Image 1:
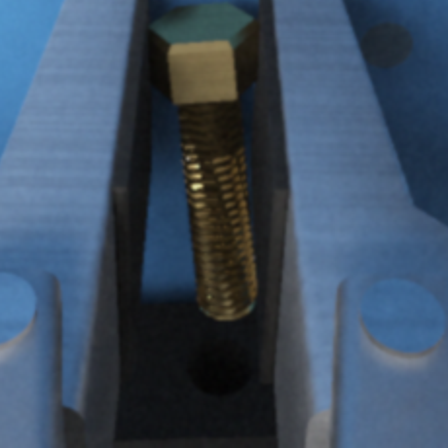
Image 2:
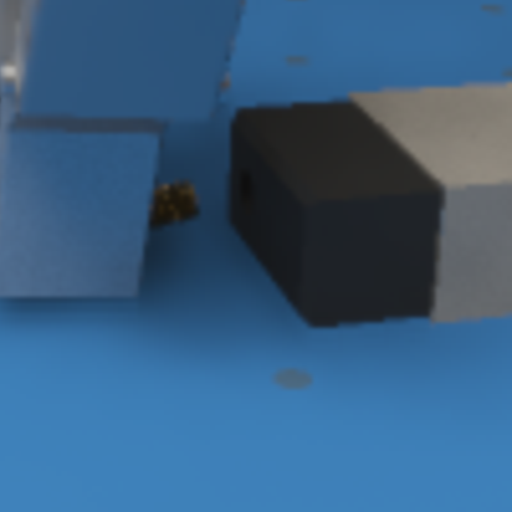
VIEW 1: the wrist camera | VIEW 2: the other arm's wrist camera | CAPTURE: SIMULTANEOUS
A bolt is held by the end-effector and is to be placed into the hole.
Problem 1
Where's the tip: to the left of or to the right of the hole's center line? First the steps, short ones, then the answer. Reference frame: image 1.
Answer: Tip at (227, 299), hole at (220, 366)
Gap along the axis ≈ 7.8 mm
Pushed straight in, it lands at (229, 358)
Its miss has a component of 9.5 px to the right
Scale that way ≈ 10.04 px/mm
Offset = 9.5 / 10.04 = 0.9 mm
So: right
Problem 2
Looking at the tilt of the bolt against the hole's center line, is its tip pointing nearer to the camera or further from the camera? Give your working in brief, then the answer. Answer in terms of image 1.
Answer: Tip at (227, 299)
20 mm back along its center line: (209, 115)
If it were straight, that would be at (223, 129)
The difference has a component of 16.1 px further from the camera
At about 6.88 px/mm, that's 16.1 / 6.88 = 2.3 mm
Its rear end leans asin(2.3 / 20) = 7° that way, so its tip points nearer to the camera
So: nearer
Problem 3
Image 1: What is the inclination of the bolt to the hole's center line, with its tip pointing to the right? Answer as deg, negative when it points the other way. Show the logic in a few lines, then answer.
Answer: Tip at (227, 299)
20 mm back along its center line: (209, 115)
If it were straight, that would be at (223, 129)
The difference has a component of 12.7 px to the left
At about 11.14 px/mm, that's 12.7 / 11.14 = 1.1 mm
Its rear end leans asin(1.1 / 20) = 3° that way, so its tip points to the right
So: 3
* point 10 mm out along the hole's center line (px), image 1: (217, 289)
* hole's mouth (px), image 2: (246, 191)
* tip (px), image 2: (191, 199)
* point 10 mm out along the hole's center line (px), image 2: (178, 197)
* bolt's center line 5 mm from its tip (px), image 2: (158, 207)
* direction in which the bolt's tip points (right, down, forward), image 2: [0.95, -0.23, 0.23]
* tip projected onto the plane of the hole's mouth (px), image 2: (244, 195)
